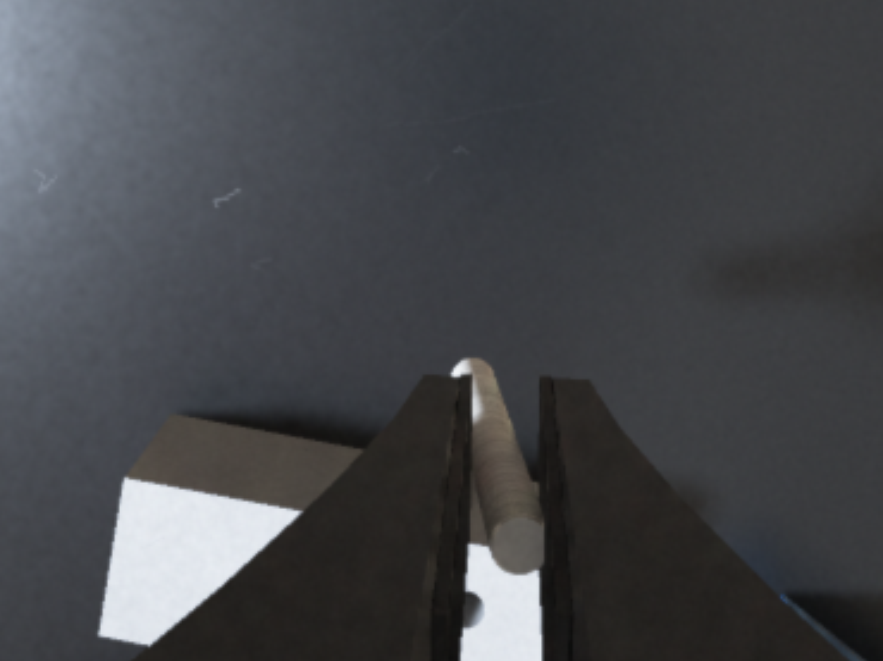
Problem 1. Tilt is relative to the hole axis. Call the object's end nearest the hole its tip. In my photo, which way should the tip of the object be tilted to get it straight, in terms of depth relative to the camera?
Toward the camera

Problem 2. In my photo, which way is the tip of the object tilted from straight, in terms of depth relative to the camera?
Away from the camera

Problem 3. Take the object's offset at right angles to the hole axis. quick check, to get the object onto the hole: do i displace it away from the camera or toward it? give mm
away from the camera, 34.1 mm

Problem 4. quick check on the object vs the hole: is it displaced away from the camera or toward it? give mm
toward the camera, 34.1 mm

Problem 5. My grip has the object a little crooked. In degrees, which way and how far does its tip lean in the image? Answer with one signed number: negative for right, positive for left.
6°
